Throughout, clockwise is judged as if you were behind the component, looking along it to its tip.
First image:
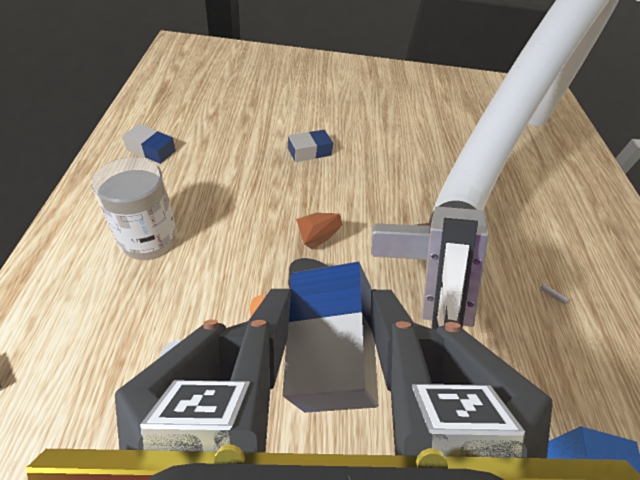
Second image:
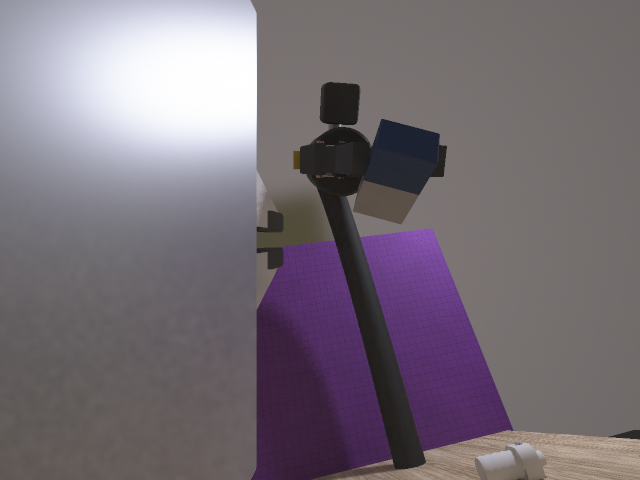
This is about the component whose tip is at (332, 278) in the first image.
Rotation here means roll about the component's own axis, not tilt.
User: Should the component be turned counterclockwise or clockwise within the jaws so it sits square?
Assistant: Clockwise

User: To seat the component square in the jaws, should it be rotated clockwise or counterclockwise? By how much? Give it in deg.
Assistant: Clockwise, 18°

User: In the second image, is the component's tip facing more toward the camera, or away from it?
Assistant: Toward
